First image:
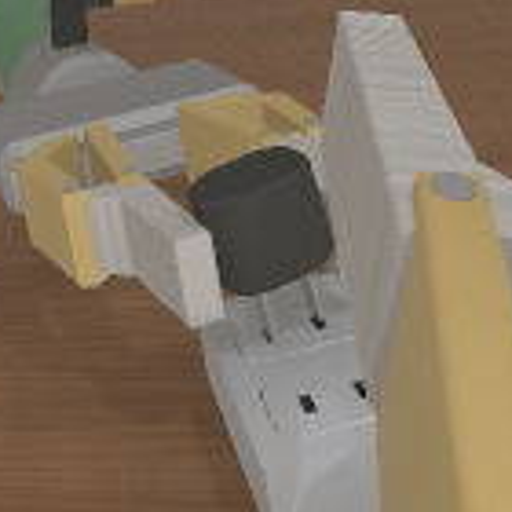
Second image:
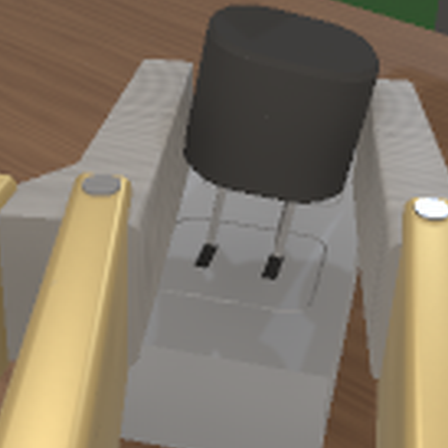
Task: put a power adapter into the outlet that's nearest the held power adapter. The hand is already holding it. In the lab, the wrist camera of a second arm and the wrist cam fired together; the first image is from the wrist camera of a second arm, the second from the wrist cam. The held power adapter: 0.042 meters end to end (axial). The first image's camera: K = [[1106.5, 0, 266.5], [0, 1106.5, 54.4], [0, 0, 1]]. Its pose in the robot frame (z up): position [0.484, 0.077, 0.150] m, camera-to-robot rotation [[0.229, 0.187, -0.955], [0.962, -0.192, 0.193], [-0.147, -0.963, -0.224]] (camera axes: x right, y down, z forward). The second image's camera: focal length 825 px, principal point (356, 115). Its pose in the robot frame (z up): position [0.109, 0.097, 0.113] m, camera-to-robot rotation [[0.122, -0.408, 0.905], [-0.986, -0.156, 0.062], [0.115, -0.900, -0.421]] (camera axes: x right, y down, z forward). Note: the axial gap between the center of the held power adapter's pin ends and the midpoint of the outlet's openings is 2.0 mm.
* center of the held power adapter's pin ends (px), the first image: (296, 326)
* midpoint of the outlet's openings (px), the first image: (294, 327)
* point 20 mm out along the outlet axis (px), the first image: (282, 254)
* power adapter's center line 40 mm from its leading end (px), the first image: (249, 181)
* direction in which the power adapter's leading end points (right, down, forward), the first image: [0.28, 0.92, 0.26]
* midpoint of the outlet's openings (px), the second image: (239, 261)
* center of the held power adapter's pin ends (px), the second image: (244, 242)
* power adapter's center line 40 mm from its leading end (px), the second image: (293, 49)
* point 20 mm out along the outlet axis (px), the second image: (246, 166)
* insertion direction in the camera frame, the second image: [-0.12, 0.90, 0.42]
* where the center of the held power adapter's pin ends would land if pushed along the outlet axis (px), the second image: (244, 251)
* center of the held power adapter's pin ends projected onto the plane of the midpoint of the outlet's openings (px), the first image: (297, 333)
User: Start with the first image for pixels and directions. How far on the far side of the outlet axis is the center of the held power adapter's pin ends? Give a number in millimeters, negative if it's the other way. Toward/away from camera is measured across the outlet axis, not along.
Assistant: -3.2
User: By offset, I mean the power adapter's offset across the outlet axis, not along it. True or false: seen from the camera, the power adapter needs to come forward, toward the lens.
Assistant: False
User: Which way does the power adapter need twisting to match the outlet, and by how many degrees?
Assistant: Clockwise, 10°
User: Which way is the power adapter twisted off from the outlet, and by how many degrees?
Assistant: Counterclockwise, 10°
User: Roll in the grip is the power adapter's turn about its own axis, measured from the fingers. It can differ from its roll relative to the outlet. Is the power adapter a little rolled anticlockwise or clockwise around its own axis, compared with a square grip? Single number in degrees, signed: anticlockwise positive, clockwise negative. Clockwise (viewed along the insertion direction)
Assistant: 0
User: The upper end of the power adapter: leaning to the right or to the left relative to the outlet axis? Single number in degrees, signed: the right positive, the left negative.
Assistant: -8
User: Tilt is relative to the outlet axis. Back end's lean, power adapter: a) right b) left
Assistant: b
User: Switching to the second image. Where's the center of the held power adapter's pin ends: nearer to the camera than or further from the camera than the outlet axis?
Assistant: further
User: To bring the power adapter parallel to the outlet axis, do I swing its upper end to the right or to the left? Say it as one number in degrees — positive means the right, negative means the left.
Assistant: -9
